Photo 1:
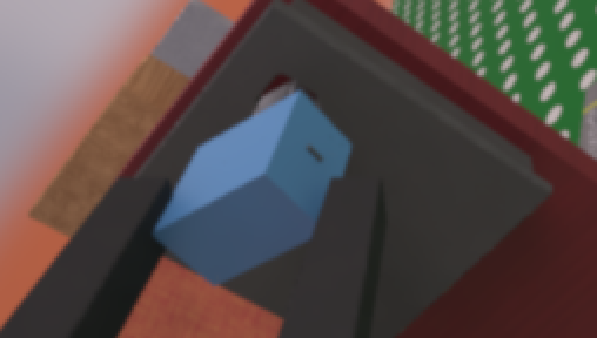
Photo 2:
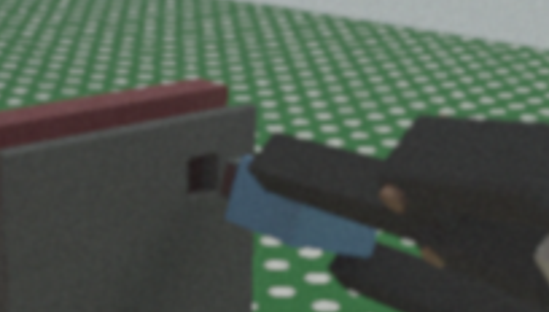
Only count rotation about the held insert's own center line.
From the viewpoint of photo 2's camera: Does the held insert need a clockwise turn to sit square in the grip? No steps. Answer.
yes
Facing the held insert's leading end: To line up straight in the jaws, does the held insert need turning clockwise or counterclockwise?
counterclockwise
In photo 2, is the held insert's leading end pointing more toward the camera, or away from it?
away
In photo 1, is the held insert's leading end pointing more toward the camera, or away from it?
away
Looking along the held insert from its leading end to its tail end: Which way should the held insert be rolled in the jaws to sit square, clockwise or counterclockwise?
counterclockwise
